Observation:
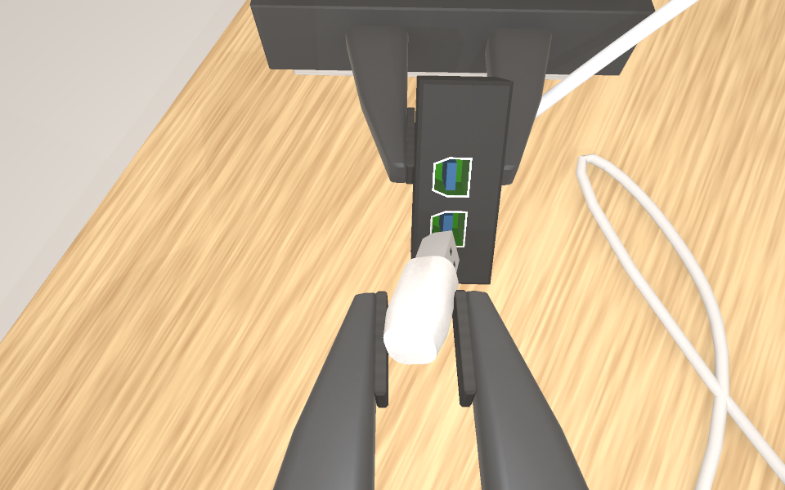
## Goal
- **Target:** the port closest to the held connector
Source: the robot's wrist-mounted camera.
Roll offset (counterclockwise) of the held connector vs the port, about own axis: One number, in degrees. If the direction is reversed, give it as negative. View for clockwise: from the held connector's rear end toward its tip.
16
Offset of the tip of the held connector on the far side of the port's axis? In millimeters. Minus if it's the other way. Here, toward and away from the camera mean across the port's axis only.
2.4
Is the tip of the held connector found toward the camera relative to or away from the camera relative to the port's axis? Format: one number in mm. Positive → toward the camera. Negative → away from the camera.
-2.4
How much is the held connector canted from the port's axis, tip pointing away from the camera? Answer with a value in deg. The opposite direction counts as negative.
-5
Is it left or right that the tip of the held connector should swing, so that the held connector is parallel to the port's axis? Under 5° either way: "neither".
Left
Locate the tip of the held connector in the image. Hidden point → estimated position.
(440, 246)
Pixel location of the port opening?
(448, 229)
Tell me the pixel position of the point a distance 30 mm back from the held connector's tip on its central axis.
(413, 333)
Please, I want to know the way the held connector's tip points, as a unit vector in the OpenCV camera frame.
[0.25, -0.51, 0.82]
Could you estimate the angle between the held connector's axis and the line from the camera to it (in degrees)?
33°
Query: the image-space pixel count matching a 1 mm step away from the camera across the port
3.9
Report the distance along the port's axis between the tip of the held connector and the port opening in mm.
3.6 mm
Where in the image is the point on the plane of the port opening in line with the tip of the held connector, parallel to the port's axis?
(439, 240)
